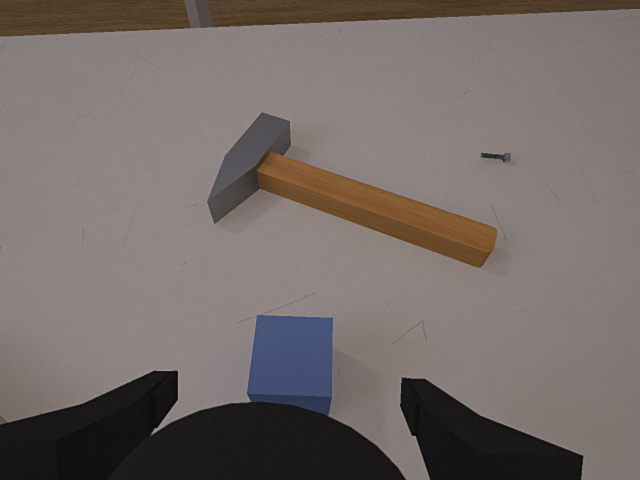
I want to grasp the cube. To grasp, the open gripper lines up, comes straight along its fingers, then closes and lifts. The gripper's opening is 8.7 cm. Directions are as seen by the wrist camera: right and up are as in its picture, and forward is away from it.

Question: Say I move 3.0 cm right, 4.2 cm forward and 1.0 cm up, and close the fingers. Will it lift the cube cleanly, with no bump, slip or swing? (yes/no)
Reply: no

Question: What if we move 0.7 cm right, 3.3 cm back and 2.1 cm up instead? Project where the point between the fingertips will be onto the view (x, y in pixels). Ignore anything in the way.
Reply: (302, 358)

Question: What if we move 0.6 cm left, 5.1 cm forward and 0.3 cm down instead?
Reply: (285, 358)

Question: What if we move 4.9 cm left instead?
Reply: (163, 388)
